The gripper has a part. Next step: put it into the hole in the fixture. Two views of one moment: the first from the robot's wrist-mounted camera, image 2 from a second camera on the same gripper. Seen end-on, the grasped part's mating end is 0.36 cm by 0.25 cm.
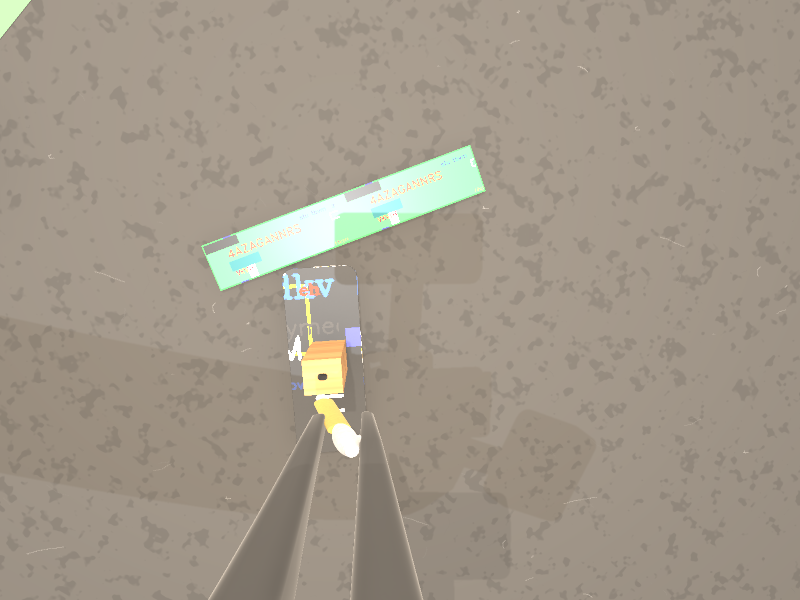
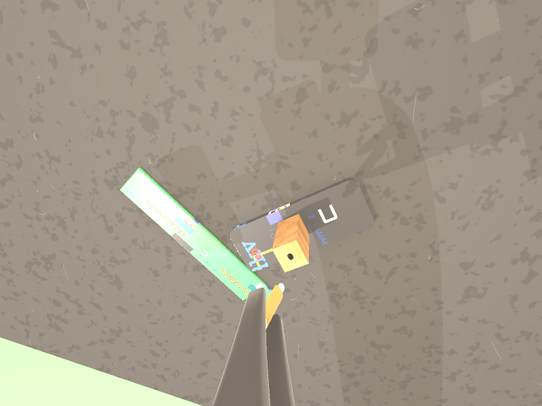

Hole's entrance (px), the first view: (322, 376)
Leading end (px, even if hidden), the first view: (320, 397)
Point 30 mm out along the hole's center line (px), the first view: (313, 401)
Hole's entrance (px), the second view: (290, 256)
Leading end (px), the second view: (282, 285)
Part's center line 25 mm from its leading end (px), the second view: (268, 310)
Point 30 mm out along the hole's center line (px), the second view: (286, 289)
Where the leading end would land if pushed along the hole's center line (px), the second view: (286, 254)
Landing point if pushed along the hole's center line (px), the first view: (327, 373)
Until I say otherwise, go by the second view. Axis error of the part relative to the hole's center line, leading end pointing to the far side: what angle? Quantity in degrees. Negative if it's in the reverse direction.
+12
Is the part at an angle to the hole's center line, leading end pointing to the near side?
No
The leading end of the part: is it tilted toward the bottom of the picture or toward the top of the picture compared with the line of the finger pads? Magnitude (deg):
Down, 16 degrees
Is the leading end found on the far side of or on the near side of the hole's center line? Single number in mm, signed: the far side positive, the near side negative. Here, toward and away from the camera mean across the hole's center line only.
-1.3
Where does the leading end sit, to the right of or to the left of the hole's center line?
Left
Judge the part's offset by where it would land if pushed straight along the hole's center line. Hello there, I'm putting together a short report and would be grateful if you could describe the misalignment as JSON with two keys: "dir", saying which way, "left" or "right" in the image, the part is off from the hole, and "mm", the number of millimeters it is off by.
{"dir": "left", "mm": 2.2}
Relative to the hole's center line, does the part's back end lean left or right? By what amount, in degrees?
Left, 9 degrees
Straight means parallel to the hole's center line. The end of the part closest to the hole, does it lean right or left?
It leans right.
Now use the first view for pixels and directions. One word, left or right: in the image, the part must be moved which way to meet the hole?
left
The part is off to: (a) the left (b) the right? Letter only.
b
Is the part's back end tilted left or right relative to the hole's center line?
Right
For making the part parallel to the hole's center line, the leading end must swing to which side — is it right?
Yes
